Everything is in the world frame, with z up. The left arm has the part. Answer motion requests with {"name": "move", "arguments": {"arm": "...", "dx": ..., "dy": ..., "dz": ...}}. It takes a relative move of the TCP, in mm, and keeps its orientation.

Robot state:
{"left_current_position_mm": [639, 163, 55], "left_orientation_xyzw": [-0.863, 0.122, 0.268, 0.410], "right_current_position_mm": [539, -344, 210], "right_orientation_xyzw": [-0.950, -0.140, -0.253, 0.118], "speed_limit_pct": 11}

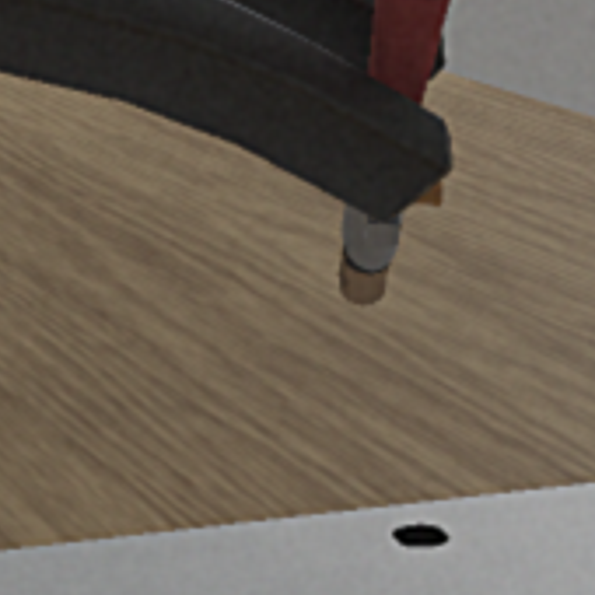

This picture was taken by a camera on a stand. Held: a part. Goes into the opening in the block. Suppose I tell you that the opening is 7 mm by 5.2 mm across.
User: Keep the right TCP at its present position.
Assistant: {"name": "move", "arguments": {"arm": "right", "dx": 0, "dy": 0, "dz": 0}}

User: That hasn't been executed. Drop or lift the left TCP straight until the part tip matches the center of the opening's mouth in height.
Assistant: {"name": "move", "arguments": {"arm": "left", "dx": 0, "dy": 0, "dz": -24}}
